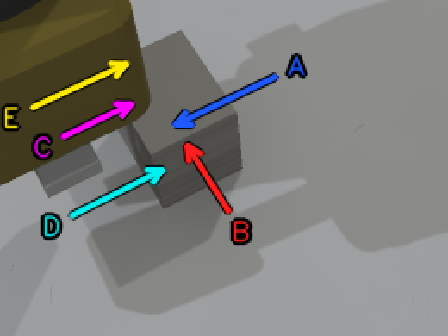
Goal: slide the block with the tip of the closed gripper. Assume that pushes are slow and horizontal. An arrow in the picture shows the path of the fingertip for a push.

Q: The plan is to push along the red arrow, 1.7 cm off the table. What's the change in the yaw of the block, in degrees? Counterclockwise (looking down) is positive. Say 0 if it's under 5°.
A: 0
